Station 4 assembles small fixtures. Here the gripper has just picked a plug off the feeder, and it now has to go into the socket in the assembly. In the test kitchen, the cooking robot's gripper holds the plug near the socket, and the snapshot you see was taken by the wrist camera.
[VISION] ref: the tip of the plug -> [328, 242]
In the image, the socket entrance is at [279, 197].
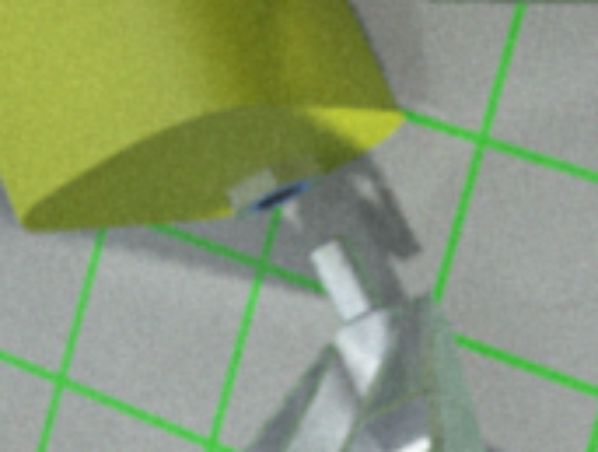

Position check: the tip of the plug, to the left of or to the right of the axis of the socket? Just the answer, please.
Right

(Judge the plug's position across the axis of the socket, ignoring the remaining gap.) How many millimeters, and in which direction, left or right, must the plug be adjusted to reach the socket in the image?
3 mm, left
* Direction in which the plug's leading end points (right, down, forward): [-0.46, -0.84, 0.28]
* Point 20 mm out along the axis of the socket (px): [346, 346]

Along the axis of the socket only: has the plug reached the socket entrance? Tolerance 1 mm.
No
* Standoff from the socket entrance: 8 mm
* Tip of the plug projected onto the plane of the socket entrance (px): [302, 184]
